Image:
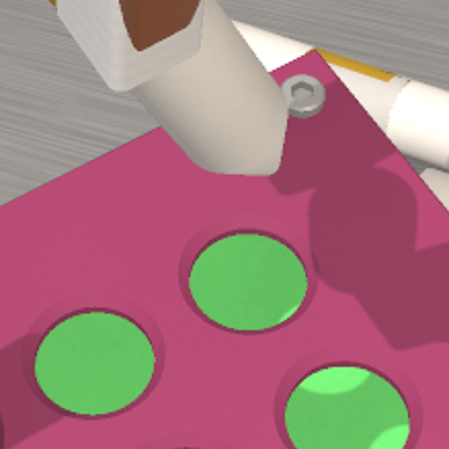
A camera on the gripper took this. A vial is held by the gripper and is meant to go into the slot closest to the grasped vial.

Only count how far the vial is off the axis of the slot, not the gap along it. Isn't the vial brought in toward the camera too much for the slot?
Yes
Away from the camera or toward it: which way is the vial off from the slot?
toward
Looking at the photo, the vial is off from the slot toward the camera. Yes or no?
Yes
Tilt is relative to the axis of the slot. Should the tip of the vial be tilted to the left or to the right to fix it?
The tip should be tilted to the left.
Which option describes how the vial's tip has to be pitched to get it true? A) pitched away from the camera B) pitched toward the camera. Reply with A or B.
B
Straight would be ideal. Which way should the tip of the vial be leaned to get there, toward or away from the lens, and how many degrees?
Toward the lens, 9°
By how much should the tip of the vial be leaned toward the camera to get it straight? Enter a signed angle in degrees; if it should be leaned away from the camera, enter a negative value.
9°
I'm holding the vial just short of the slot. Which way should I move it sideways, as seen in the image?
Left.
